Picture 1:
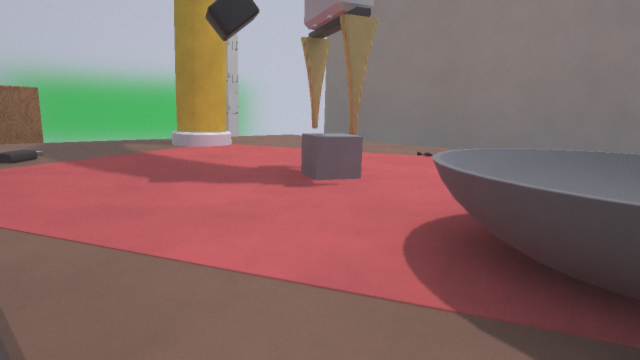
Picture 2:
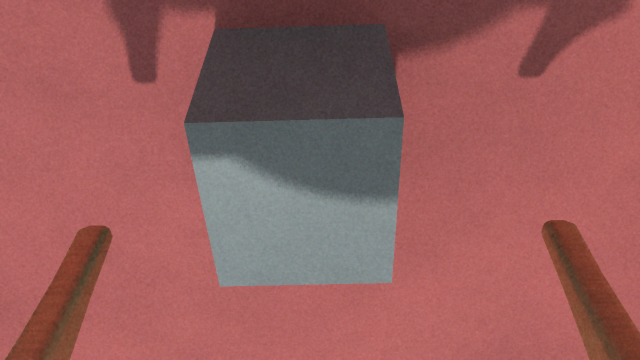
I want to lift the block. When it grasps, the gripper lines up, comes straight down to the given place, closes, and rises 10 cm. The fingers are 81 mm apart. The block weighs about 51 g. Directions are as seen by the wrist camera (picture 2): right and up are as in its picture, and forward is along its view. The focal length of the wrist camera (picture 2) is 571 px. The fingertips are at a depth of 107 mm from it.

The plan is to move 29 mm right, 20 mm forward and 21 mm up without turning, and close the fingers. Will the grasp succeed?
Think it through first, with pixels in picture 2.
Open fingertips: [273, 129] and [635, 125]
Their height above the table: 10 mm
Way in: a finger hits the block at [256, 199].
Answer: No
